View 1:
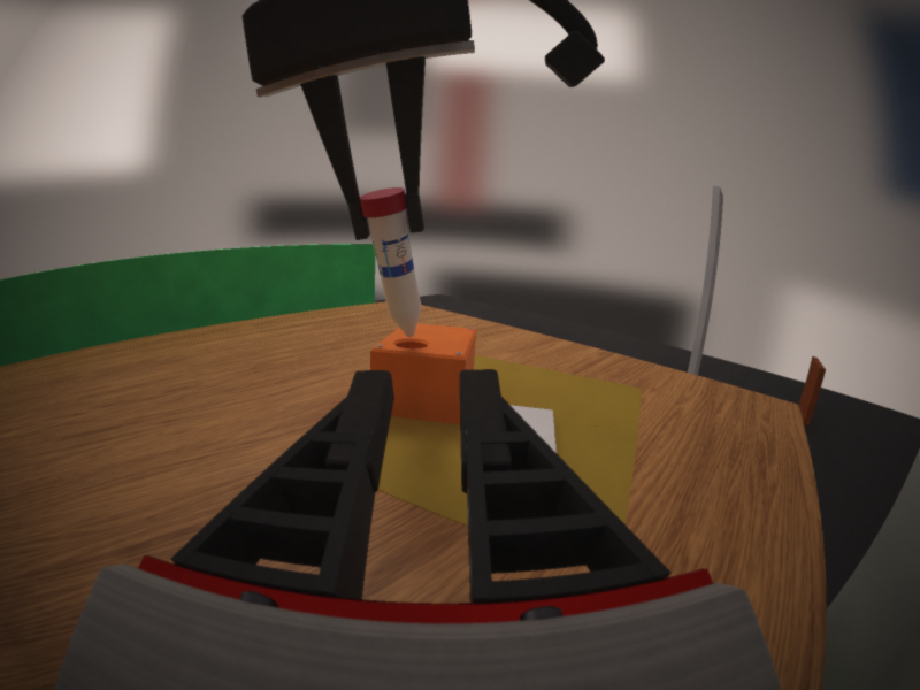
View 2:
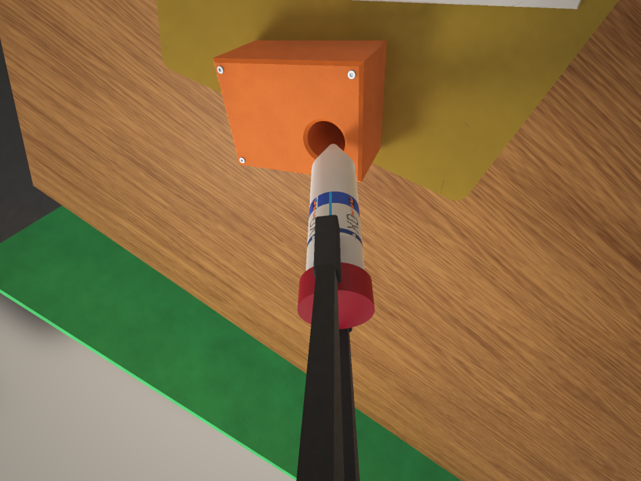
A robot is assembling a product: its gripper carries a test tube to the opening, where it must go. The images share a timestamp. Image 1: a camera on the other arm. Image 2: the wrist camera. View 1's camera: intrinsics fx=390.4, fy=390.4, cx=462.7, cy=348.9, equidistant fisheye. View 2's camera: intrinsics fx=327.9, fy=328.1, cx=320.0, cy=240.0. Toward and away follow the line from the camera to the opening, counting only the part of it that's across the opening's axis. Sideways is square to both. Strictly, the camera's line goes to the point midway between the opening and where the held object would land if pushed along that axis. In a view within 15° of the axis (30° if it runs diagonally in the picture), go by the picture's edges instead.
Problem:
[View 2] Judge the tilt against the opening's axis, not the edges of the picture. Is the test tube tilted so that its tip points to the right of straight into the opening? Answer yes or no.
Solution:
no

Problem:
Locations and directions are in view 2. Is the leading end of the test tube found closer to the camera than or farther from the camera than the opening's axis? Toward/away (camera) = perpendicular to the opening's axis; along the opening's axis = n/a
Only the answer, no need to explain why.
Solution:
closer

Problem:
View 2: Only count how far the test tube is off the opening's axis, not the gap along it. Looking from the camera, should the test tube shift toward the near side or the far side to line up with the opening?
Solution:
Far side

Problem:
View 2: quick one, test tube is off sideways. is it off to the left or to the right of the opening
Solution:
to the right

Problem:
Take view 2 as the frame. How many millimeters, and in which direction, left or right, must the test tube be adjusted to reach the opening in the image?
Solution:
6.0 mm, left
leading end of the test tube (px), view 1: x=410, y=335
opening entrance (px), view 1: x=411, y=343
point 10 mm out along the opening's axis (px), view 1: x=411, y=330
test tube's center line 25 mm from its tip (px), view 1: x=404, y=305
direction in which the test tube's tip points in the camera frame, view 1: [0.11, 0.81, 0.58]
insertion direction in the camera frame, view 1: [-0.06, 0.96, 0.28]
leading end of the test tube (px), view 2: x=333, y=148
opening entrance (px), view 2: x=324, y=142
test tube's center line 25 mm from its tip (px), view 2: x=333, y=175
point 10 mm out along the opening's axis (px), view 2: x=318, y=149
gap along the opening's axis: 8.5 mm
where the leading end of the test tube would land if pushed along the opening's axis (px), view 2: x=338, y=142
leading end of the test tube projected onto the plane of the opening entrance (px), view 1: x=410, y=346
